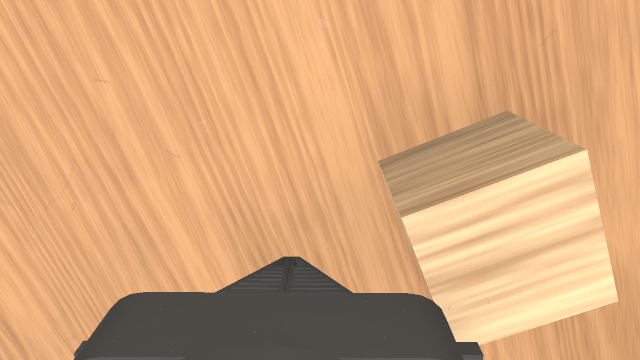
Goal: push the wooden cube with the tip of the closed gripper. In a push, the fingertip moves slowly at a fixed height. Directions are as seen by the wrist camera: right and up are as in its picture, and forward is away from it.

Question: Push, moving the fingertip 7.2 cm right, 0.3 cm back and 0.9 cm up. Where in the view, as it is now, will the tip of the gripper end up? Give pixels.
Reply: [479, 246]

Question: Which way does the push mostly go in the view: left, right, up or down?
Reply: right

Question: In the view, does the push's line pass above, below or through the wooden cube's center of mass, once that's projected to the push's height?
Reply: Below it

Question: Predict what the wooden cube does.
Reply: It slides, and turns counterclockwise by about 55° (seen from above).
